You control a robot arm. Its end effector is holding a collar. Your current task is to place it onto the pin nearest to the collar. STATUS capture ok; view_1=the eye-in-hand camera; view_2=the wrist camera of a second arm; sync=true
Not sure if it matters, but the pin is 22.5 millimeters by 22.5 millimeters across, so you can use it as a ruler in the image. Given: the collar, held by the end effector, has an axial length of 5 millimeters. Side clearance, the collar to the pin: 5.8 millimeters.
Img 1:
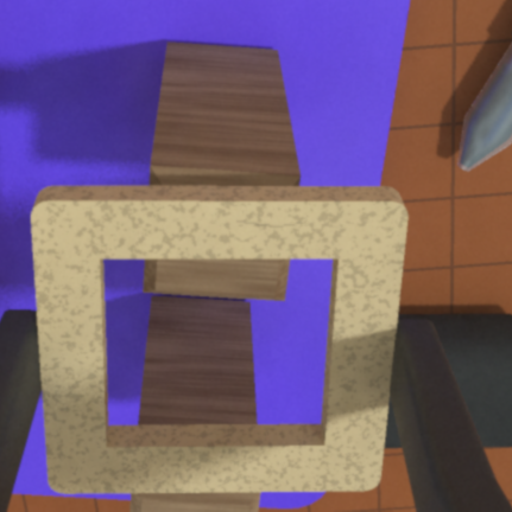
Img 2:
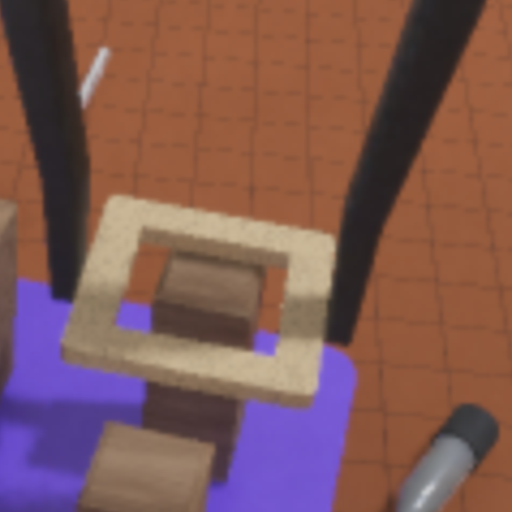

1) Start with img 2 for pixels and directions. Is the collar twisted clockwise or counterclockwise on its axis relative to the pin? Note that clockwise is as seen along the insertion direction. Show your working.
Across its leading end, its midline runs from (84, 282) to (323, 327)
Matched to the pin, that would run from (86, 277) to (322, 332)
So it's rolled about 4° counterclockwise
So: Counterclockwise
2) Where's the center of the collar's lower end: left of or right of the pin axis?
Left
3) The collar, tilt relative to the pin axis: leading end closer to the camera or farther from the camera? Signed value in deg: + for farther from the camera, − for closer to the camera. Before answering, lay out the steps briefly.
Leading end at (202, 304)
10 mm back along its center line: (207, 269)
If it were straight, that would be at (206, 269)
The difference has a component of 0.3 px farther from the camera
At about 3.04 px/mm, that's 0.3 / 3.04 = 0.1 mm
Its tail end leans asin(0.1 / 10) = 1° that way, so its leading end points closer to the camera
So: -1
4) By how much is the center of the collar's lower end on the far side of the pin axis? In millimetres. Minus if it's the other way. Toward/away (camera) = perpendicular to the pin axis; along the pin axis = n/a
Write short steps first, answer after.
Img 2: leading end at (202, 304), pin at (212, 269)
Img 1: leading end at (216, 336), pin at (219, 242)
Let g be the gap along the axis, d the offset away from img 2's camera, and s the offset to the right in img 2
s ≈ -1.2 mm
In img 2 it looks -7.8 mm out along the axis: 0.76 g + 0.65 d = -7.8
In img 1 it looks 14.4 mm out along the axis: 0.53 g - 0.85 d - 0.04 s = 14.4
Solving: g = 2.7 mm, d = -15.2 mm
So: -15.2
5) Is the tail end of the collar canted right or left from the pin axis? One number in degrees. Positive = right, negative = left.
1
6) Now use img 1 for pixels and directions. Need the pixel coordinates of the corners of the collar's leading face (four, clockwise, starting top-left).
(35, 184), (402, 185), (373, 468), (52, 471)
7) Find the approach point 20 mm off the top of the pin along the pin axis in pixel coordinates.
(220, 324)
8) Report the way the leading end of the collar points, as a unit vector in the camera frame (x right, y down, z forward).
[-0.03, -0.36, 0.93]
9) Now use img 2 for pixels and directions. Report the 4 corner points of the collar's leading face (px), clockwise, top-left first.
(108, 210), (333, 252), (312, 414), (57, 363)
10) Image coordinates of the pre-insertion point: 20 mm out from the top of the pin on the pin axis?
(220, 200)
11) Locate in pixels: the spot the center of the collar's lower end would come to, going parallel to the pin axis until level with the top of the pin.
(201, 313)
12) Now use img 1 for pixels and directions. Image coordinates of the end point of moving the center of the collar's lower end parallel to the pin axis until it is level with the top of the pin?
(216, 325)
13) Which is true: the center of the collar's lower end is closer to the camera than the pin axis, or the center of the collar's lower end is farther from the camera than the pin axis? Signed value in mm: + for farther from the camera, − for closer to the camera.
15.3
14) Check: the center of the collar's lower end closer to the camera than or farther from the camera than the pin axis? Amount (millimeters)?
Farther, 15.3 mm
